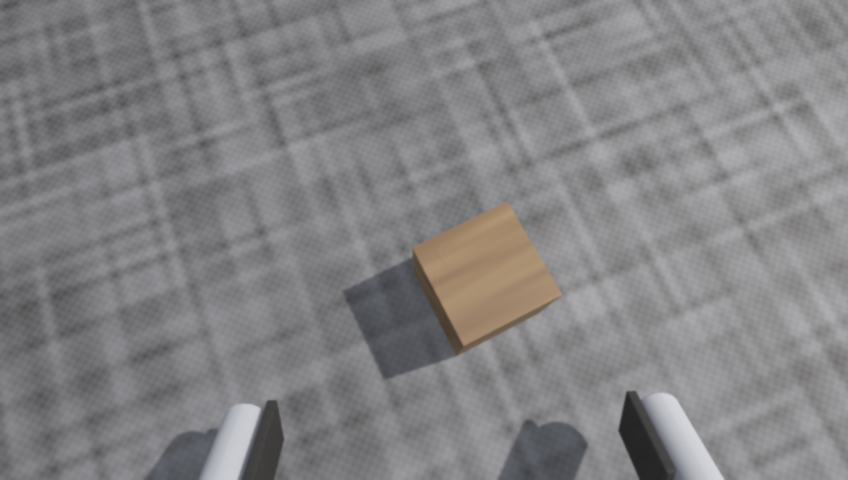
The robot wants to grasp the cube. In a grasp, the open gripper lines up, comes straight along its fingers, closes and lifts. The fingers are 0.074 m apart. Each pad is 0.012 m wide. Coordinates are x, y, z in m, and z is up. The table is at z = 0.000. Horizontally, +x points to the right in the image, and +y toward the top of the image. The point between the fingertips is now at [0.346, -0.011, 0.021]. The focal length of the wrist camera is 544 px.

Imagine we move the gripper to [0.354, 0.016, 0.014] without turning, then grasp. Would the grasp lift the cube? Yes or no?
Yes

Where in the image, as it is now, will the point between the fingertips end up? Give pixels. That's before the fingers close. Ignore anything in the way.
[480, 300]

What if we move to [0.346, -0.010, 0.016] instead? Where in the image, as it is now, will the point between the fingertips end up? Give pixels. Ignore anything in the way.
[450, 409]

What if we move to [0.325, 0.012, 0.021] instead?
[357, 310]

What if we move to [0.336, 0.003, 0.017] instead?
[406, 352]

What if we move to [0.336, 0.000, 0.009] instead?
[408, 365]

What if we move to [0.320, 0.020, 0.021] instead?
[337, 275]
